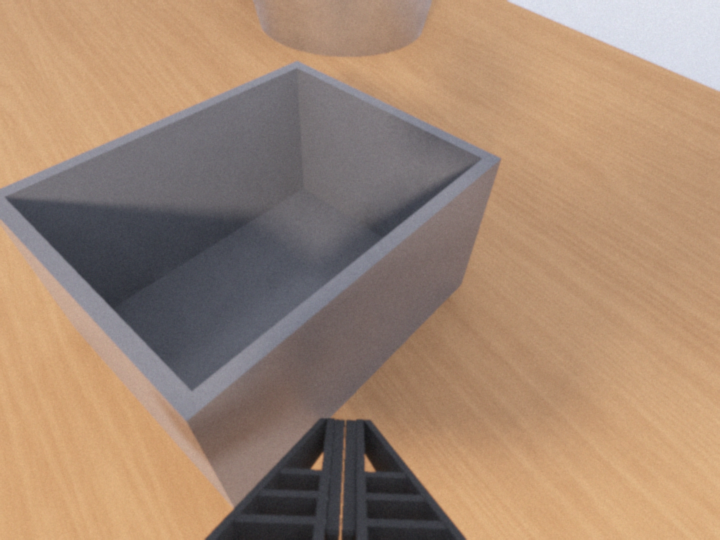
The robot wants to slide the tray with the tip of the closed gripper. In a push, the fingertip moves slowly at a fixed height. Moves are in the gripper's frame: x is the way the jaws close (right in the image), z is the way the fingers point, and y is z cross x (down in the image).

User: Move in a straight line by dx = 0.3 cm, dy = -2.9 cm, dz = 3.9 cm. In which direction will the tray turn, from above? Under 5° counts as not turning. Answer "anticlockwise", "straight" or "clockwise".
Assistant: anticlockwise
